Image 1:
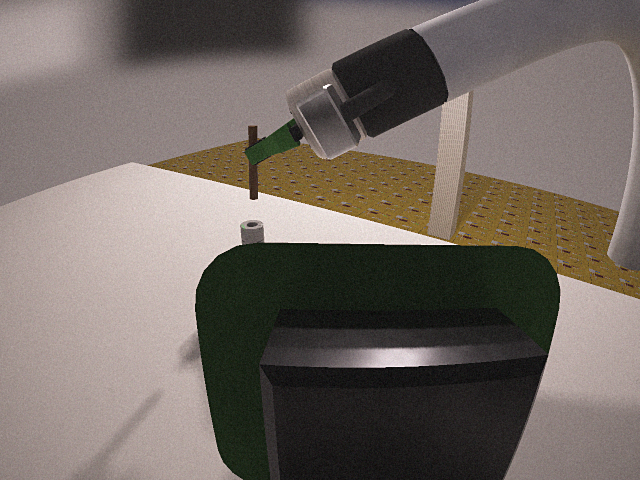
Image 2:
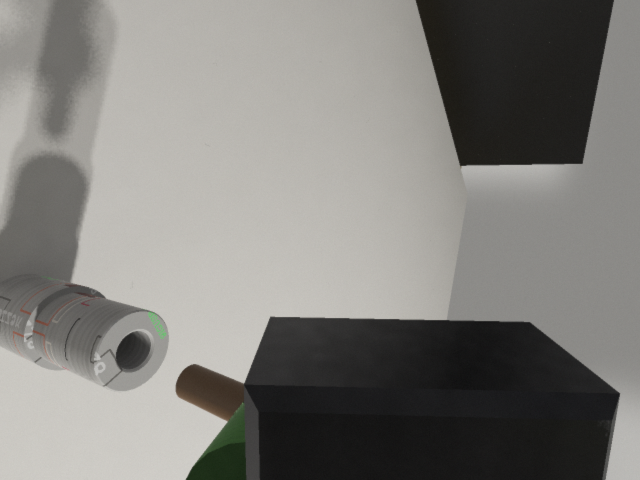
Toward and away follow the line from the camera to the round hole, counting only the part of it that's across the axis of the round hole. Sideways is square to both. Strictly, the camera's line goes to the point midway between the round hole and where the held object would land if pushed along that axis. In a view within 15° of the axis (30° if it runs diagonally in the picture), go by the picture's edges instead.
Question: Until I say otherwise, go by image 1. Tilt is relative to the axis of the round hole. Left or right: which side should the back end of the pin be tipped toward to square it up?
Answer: Left

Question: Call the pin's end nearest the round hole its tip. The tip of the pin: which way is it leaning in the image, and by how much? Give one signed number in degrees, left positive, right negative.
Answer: 2°

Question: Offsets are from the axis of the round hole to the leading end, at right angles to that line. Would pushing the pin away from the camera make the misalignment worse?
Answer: No

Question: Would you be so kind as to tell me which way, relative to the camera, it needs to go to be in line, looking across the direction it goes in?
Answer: Away from the camera

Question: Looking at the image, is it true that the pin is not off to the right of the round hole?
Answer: No

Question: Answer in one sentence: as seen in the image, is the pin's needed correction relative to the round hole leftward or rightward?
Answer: Its needed correction is leftward.
